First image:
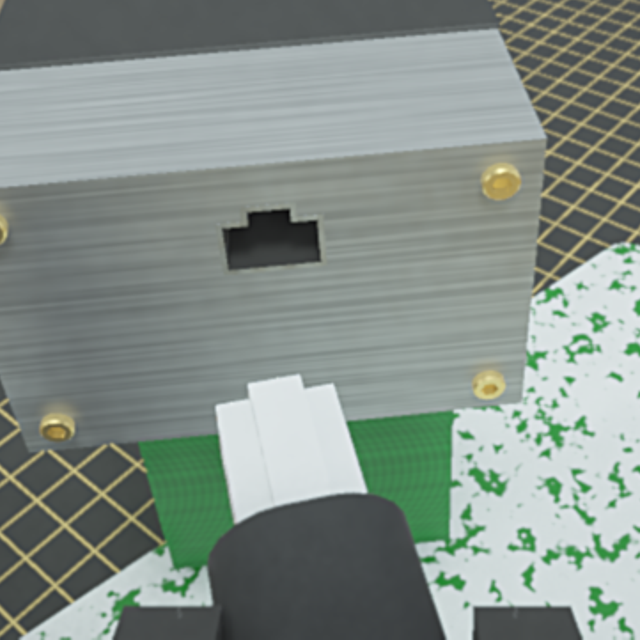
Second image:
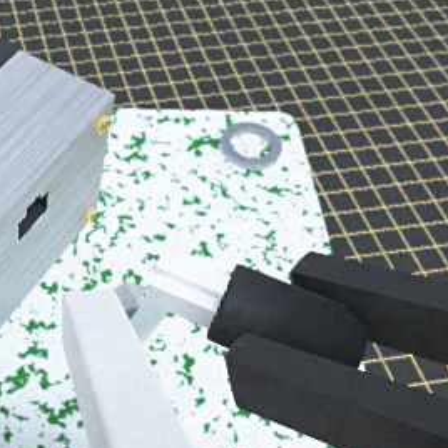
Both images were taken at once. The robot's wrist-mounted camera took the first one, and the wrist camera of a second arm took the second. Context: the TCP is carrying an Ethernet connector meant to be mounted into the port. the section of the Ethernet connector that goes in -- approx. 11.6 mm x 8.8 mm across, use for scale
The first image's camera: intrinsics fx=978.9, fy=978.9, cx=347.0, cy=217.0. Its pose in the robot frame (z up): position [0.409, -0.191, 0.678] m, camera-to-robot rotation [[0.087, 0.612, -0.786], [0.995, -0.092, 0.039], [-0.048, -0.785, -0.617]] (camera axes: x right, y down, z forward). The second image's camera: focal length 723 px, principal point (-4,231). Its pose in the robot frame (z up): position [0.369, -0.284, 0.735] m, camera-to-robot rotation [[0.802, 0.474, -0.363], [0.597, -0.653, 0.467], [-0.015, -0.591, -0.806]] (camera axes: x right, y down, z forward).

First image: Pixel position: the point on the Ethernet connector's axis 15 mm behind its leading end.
(307,544)

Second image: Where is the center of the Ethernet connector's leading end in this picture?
(154,272)

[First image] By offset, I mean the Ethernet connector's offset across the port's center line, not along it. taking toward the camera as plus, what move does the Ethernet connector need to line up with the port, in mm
-4.3 mm

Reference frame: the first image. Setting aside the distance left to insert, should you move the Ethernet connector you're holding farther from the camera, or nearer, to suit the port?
Farther

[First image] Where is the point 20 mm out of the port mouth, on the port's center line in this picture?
(277,358)

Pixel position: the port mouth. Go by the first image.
(272,245)

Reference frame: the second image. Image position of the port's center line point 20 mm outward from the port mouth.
(105,256)

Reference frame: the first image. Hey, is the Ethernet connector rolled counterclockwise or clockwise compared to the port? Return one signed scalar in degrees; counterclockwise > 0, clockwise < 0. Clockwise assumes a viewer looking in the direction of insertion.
-2.8

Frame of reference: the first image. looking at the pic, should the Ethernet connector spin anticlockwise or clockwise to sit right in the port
anticlockwise

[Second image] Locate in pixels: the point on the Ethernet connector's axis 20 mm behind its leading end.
(244,310)

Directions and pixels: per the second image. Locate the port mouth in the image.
(33,216)

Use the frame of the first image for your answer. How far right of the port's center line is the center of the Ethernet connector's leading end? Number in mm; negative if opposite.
-0.4

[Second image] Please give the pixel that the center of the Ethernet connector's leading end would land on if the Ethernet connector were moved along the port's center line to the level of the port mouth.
(33,205)

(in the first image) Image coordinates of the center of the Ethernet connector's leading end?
(276,415)

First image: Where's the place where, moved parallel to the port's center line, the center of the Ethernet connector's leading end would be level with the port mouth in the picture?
(268,218)

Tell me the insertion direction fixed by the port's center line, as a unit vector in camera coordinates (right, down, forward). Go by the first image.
[-0.09, -0.61, 0.79]

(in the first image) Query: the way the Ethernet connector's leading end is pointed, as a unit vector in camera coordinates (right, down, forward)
[-0.24, -0.61, 0.76]

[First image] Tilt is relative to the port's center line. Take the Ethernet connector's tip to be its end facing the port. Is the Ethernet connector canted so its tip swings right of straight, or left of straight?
Left

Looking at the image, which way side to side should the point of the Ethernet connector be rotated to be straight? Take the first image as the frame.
Right

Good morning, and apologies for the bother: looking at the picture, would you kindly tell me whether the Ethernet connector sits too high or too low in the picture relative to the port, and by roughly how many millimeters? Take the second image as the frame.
Too high, by 2.3 mm

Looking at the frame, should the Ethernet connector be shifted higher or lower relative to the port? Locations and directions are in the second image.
Lower
